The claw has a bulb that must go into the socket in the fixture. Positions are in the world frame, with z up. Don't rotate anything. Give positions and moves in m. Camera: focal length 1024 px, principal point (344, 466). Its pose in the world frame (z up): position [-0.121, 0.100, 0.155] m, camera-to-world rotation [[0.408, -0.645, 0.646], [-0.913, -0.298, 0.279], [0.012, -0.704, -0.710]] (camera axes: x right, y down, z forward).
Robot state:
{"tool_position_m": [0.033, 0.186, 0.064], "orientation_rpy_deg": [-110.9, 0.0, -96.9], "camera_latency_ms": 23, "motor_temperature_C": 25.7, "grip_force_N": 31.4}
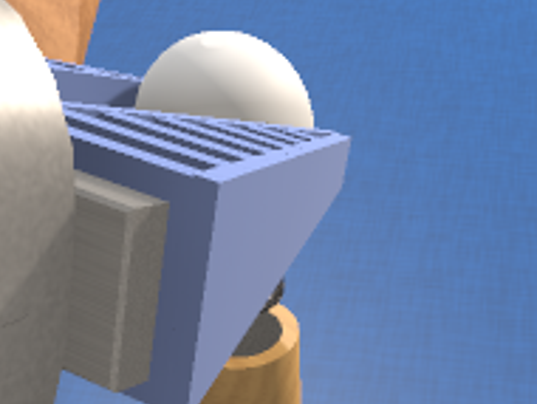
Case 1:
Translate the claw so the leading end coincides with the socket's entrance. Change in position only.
[0.000, 0.001, -0.010]
